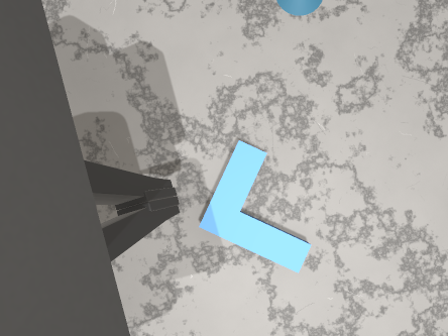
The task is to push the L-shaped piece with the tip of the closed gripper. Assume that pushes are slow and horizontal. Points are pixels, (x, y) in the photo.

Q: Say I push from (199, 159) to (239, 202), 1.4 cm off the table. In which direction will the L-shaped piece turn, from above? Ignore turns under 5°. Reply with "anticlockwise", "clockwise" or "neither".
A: neither
